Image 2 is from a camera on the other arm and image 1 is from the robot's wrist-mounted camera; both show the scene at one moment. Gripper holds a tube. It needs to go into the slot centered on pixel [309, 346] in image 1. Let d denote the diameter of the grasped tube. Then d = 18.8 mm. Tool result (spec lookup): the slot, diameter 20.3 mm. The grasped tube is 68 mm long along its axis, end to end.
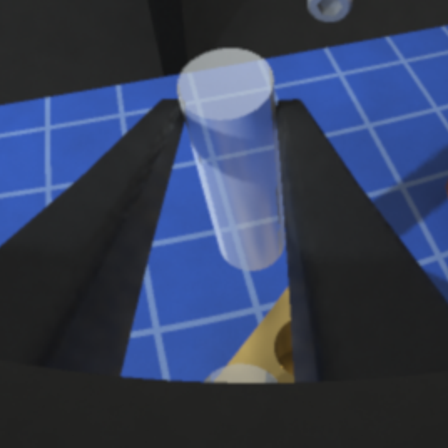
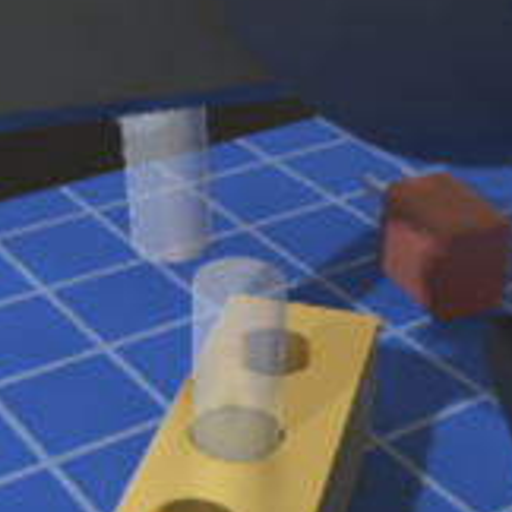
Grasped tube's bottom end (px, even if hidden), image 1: (252, 242)
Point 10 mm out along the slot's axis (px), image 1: (312, 334)
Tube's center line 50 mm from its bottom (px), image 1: (234, 138)
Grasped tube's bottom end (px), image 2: (171, 243)
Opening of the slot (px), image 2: (272, 351)
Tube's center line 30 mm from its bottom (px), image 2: (165, 134)
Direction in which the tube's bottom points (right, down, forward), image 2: [0.04, 0.85, 0.53]
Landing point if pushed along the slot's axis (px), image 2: (171, 306)
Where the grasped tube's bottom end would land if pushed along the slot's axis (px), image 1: (252, 270)
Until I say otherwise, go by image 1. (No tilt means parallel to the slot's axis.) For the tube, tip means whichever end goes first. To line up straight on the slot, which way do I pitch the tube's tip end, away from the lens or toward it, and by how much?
Toward the lens, 4°
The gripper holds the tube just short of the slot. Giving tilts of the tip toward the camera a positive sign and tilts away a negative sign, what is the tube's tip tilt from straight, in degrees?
-4°
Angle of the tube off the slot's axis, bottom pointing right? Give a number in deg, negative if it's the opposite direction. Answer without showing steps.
4
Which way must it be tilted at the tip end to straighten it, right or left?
left
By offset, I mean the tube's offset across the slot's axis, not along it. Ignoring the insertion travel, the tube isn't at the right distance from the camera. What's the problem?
It's too far from the camera.
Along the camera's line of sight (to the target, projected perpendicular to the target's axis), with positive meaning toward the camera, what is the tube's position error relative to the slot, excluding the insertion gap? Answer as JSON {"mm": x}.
{"mm": -24.0}
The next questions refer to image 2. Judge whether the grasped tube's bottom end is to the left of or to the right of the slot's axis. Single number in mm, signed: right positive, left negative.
-24.3
